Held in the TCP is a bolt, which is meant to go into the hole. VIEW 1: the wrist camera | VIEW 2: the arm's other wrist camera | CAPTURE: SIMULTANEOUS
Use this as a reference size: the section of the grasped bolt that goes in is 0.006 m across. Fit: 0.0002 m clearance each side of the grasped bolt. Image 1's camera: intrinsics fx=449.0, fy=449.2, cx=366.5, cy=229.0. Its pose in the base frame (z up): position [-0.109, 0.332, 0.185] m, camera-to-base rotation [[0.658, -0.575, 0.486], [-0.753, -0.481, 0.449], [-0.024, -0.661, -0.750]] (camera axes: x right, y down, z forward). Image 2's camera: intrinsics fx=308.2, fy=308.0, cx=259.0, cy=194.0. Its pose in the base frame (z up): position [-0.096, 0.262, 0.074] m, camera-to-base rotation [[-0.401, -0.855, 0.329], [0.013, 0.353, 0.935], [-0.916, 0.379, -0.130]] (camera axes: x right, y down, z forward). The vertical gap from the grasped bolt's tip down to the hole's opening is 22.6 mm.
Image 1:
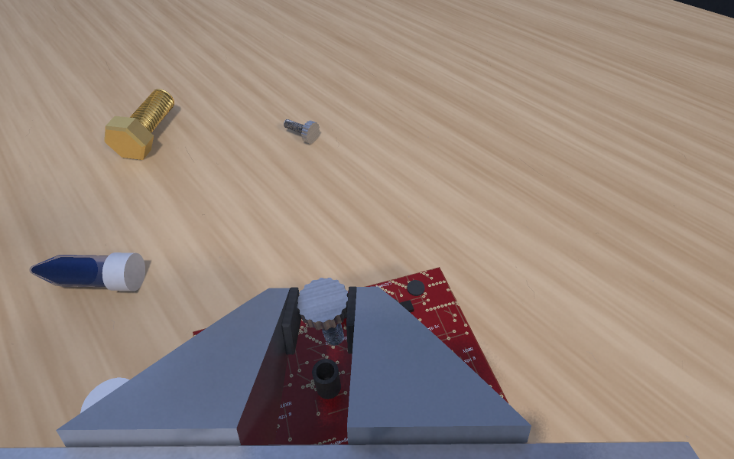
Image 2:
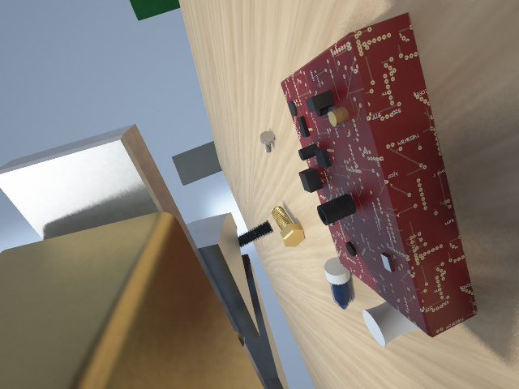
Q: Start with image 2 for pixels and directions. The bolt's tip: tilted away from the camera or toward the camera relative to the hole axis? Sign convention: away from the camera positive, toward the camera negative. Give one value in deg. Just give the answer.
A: -2.2
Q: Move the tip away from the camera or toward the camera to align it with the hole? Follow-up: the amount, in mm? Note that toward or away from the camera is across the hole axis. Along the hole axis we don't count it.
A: Away, 2.3 mm
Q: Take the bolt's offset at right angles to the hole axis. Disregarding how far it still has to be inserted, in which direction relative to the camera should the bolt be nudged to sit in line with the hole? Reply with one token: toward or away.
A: away
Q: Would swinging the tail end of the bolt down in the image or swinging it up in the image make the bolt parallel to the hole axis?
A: Up
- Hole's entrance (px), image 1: (325, 371)
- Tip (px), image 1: (334, 337)
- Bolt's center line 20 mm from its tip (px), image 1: (323, 303)
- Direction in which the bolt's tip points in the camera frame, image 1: [0.10, 0.65, 0.75]
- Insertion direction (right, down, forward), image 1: [0.02, 0.66, 0.75]
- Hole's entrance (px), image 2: (322, 215)
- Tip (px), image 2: (270, 226)
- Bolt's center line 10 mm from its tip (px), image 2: (248, 237)
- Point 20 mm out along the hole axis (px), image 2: (279, 234)
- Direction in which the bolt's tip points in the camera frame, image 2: [0.89, -0.45, 0.10]
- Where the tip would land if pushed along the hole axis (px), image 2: (319, 205)
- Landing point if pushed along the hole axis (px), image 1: (339, 368)
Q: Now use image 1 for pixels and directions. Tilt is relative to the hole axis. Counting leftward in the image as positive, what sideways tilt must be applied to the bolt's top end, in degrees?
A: -4.4°
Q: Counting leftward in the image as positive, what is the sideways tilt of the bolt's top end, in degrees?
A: 4.4°
